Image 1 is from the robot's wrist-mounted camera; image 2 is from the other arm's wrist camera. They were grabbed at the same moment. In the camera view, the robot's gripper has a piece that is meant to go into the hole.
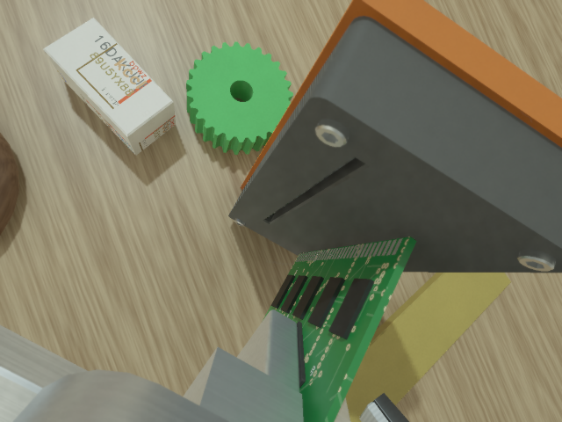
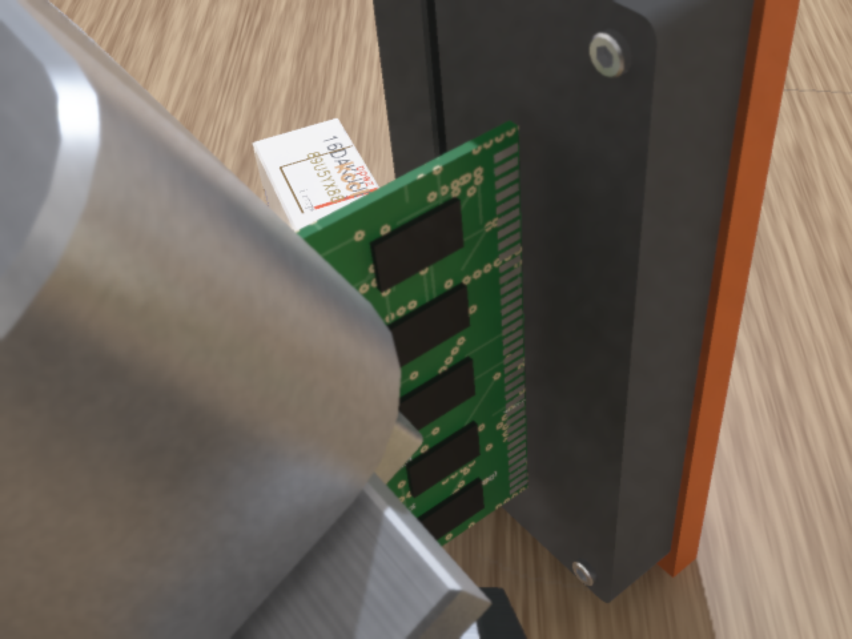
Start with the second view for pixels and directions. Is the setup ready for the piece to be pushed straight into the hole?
No. Shift the piece 20.5 mm up in the image and 4.6 mm away from the camera. Then slide it straight in.
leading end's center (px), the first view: (338, 248)
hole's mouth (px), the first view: (295, 203)
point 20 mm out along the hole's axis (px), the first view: (259, 274)
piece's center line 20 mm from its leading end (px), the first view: (305, 312)
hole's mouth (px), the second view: (446, 214)
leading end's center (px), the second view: (521, 333)
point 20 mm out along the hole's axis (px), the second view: (336, 278)
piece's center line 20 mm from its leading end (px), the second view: (408, 403)
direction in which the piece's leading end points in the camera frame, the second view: [0.80, -0.47, 0.37]
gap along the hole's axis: 2.2 mm
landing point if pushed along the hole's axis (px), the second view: (532, 326)
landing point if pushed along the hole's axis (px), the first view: (341, 241)
